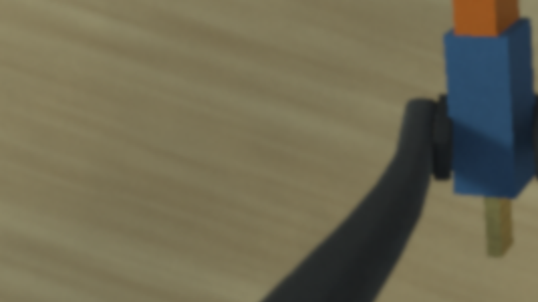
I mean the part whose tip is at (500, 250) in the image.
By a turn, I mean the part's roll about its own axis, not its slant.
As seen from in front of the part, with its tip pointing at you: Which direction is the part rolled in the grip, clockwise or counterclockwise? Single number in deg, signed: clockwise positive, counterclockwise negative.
-19.3
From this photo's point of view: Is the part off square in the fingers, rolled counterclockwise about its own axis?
No
